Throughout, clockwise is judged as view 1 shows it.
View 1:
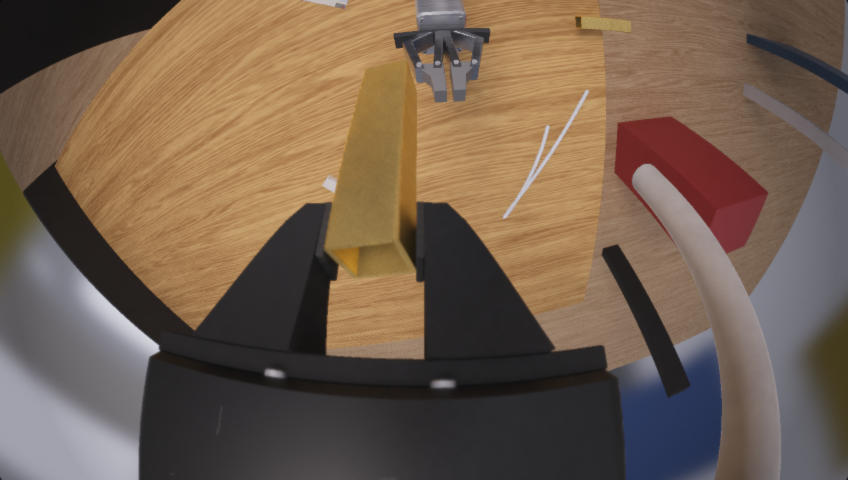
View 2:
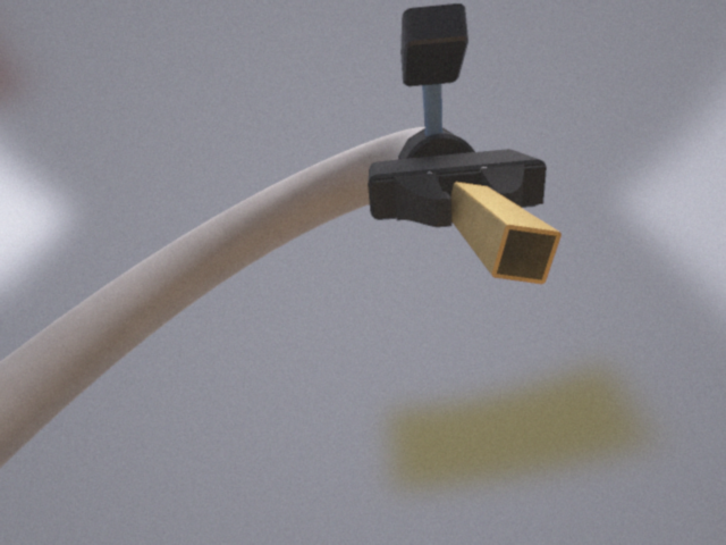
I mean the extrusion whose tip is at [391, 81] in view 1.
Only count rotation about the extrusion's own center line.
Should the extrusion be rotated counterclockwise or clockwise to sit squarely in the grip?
clockwise
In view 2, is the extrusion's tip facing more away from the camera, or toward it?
toward
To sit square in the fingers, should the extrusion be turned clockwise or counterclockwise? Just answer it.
clockwise
